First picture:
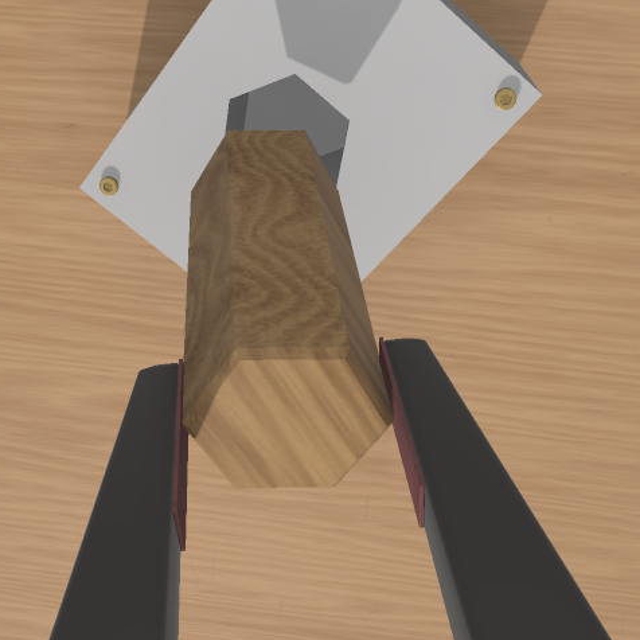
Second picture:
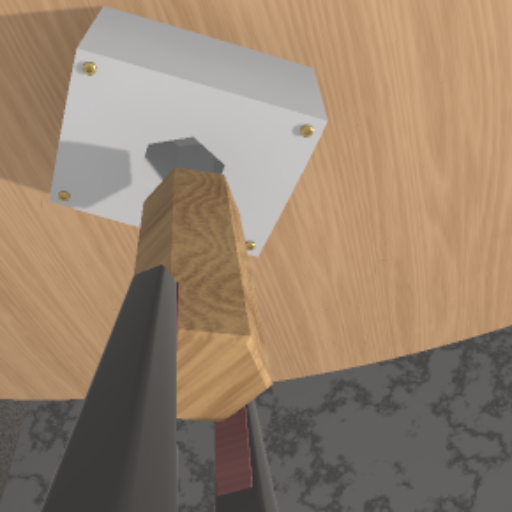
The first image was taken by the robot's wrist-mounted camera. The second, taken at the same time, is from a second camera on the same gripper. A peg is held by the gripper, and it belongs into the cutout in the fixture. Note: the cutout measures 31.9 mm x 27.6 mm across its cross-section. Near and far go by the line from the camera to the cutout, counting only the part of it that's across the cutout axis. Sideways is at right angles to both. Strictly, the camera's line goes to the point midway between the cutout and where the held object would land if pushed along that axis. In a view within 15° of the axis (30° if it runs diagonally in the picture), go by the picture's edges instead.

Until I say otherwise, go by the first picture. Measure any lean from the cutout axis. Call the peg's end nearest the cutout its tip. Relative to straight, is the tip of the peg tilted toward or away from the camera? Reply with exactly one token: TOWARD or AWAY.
TOWARD

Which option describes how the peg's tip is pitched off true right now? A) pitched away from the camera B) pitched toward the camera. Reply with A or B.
B

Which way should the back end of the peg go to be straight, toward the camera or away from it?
Toward the camera, by 5°.

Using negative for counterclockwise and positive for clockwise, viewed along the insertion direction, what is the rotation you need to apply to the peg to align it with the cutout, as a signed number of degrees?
-23°

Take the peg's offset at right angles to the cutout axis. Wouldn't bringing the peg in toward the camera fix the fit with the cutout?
Yes

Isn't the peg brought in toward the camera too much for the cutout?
No

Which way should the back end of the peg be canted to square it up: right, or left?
It should be canted left.
